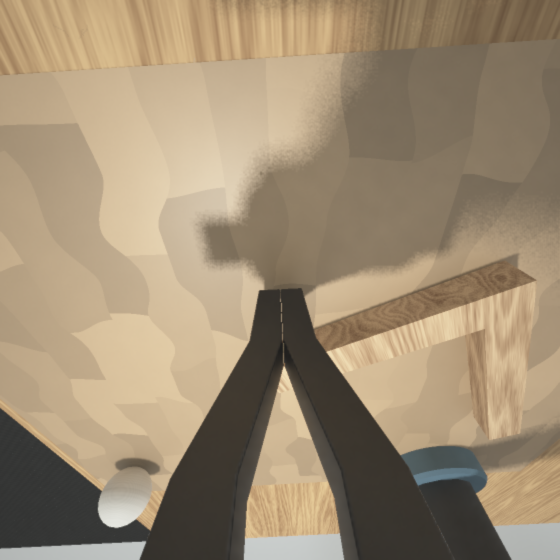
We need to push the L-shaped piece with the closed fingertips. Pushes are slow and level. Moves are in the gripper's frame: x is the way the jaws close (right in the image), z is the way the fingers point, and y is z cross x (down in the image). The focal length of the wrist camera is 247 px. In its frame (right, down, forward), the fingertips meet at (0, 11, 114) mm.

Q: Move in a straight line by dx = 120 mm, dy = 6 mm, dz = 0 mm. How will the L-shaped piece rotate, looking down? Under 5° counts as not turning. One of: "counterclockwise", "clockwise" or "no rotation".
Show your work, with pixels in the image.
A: The push goes from (281, 302) to (534, 299).
In the image, it goes mostly right.
The center of mass is at (443, 358).
The push's line passes above the center of mass.
Pushing right, above the center of mass, turns it clockwise.
Answer: clockwise

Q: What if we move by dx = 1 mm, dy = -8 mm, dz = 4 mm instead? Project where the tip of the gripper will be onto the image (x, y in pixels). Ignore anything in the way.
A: (282, 284)

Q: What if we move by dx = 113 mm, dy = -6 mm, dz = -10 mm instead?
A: (551, 292)

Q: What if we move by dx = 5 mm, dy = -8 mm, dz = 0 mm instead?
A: (292, 289)
